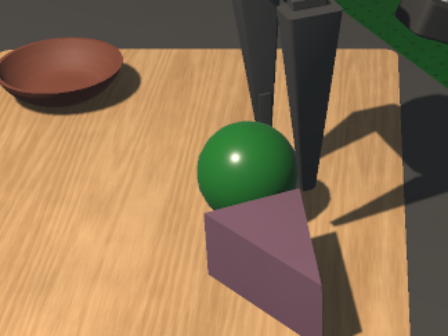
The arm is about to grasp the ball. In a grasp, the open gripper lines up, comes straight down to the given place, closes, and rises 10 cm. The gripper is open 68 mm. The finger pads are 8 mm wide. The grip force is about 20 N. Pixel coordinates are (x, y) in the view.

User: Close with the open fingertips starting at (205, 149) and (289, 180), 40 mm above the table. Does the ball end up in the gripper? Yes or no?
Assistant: Yes
